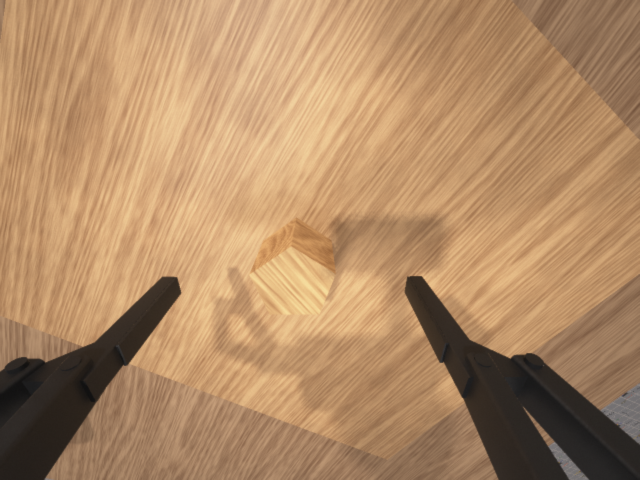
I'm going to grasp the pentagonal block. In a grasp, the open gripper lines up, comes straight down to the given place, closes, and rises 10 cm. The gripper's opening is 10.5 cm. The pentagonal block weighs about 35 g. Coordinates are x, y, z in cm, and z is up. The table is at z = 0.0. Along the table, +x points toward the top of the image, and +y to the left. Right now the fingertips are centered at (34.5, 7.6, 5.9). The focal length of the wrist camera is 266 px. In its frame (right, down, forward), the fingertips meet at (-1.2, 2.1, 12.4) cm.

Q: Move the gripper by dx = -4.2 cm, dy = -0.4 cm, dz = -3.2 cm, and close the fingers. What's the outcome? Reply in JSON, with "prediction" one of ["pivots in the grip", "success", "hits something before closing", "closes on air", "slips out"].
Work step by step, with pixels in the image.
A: Open fingertips: (223, 310) and (387, 309)
Their height above the table: 2.7 cm
Way in: clear.
Between the pads: nothing. They close 0.5 cm to the side of it.
Answer: {"prediction": "closes on air"}
